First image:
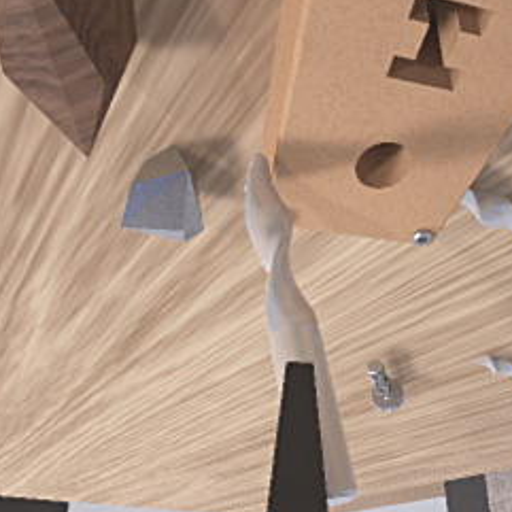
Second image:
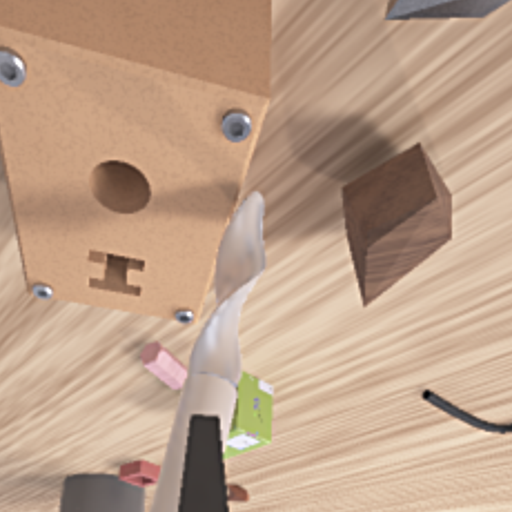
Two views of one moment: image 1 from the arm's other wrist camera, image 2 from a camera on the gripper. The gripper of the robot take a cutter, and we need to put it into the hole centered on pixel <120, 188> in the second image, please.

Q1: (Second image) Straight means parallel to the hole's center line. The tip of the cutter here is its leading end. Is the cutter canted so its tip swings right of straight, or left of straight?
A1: Right
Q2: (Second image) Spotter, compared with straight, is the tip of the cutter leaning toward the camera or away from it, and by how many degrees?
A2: Toward the camera, 2°
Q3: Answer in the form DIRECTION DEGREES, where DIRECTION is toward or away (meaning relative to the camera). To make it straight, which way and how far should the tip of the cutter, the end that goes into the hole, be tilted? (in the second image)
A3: away 2
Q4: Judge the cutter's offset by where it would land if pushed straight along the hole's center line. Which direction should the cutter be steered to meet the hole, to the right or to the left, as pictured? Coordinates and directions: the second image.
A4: It should be steered to the left.
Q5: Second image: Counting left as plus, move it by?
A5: 32.6 mm
